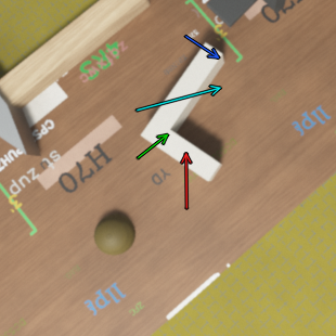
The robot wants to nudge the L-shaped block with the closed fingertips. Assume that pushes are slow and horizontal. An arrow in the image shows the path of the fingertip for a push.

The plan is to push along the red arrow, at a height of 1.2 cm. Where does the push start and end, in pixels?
From (186, 208) to (186, 153)

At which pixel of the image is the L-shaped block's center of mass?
(186, 117)

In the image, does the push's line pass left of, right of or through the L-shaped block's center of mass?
Through it

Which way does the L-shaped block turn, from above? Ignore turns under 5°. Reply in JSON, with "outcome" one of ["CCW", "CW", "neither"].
{"outcome": "neither"}
